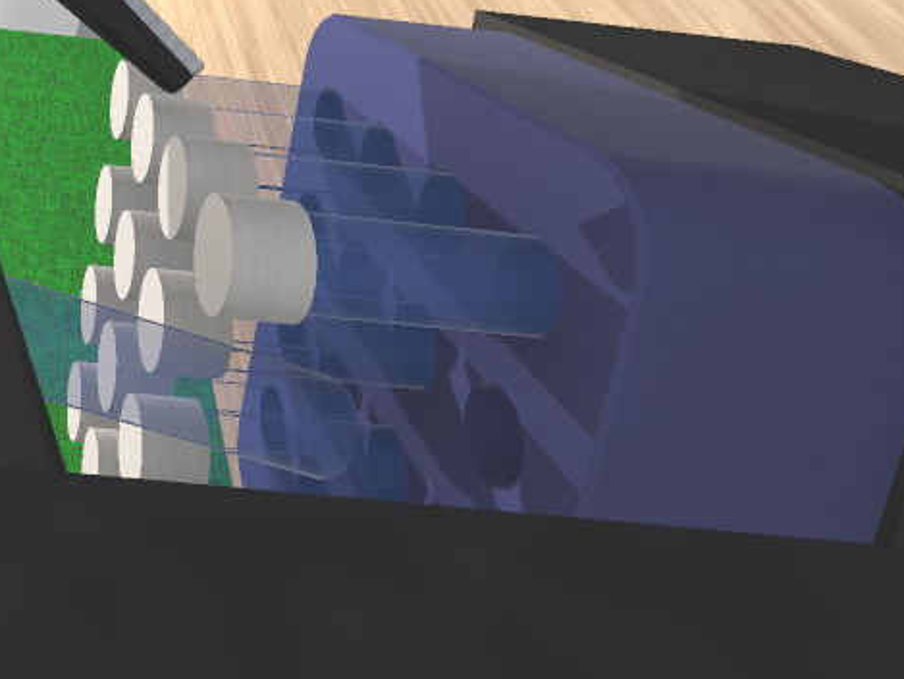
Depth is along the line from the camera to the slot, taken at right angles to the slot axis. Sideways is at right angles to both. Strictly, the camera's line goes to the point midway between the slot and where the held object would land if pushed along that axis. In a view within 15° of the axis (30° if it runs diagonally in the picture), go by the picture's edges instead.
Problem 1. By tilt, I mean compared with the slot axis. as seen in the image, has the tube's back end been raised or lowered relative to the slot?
it's been raised.
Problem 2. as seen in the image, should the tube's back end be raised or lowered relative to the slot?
it should be lowered.
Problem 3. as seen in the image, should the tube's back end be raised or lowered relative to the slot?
it should be lowered.
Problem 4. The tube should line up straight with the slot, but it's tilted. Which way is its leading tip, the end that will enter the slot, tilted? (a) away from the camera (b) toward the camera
a
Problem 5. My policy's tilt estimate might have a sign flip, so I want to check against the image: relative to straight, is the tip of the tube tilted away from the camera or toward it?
The tip is tilted away from the camera.
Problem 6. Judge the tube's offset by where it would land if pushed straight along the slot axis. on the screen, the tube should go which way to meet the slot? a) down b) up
b
